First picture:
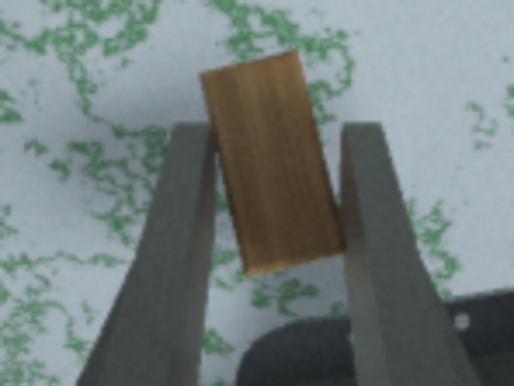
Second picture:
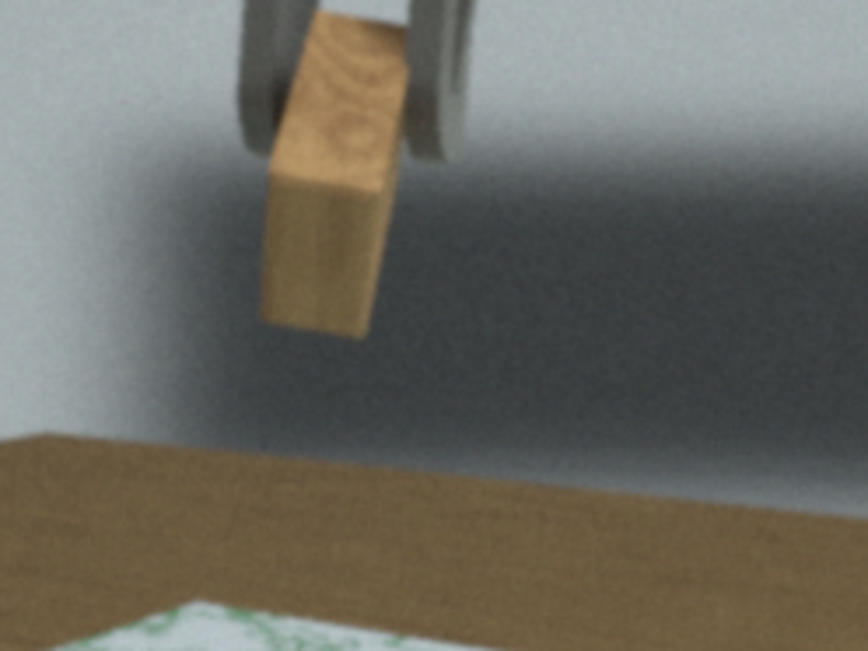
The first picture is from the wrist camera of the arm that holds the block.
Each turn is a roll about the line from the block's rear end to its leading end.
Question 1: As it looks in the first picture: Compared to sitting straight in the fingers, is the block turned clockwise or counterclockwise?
counterclockwise
